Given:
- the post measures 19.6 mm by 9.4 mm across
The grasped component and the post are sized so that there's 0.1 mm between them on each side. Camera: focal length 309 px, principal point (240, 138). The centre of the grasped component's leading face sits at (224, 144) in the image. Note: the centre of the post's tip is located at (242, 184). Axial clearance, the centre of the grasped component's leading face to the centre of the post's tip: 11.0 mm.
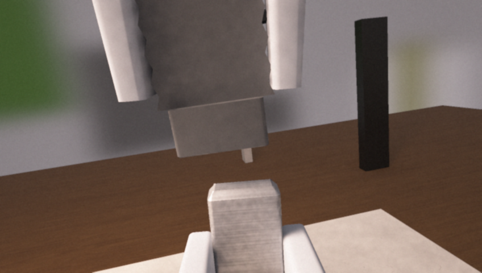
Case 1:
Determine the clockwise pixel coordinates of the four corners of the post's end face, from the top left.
(213, 183), (271, 178), (274, 186), (212, 191)

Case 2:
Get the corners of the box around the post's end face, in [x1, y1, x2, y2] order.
[212, 178, 274, 191]

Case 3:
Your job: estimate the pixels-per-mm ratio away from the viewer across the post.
1.3

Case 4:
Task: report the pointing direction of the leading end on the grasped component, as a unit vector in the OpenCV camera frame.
[0.14, 0.95, 0.28]

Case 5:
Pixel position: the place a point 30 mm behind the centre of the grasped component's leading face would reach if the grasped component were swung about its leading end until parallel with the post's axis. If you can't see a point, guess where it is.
(213, 33)

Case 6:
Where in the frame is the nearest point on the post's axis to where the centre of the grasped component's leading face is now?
(239, 146)

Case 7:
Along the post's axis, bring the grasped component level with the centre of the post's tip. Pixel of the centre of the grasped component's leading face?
(227, 180)

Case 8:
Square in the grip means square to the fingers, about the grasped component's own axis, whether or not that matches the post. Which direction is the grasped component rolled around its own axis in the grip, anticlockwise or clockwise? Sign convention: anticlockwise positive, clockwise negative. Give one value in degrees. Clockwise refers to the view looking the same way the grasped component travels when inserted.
0

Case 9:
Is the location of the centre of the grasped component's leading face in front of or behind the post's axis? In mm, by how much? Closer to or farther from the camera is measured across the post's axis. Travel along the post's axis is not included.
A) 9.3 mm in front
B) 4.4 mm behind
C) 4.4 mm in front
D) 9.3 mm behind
B

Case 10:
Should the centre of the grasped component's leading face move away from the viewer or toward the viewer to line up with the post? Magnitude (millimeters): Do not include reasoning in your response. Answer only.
Toward, 4.4 mm

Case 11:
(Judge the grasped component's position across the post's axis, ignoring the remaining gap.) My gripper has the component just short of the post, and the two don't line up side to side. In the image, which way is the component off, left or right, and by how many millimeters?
Left, 4.2 mm

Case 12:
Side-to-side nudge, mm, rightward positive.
4.2 mm

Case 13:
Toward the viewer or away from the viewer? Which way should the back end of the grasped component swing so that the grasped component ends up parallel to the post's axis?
Away

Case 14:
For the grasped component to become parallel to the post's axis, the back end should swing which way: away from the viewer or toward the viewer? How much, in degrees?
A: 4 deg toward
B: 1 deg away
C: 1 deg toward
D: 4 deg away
D

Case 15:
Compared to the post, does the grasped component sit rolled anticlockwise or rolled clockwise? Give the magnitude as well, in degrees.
Clockwise, 1 deg

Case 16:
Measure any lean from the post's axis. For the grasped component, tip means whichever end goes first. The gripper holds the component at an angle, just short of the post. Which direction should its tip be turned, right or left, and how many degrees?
Left, 4 degrees

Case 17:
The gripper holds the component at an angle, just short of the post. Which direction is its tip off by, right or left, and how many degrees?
Right, 4 degrees
